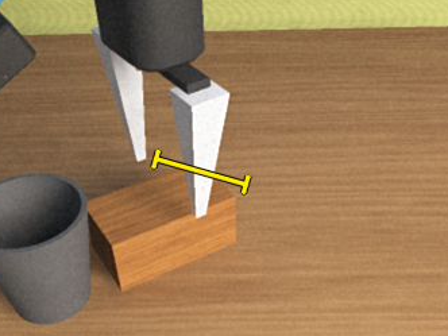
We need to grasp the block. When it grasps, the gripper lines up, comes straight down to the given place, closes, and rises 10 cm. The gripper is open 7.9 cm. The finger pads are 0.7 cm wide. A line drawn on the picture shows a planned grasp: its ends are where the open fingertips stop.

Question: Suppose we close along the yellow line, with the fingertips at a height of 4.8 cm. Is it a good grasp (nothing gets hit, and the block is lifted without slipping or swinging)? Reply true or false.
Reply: false
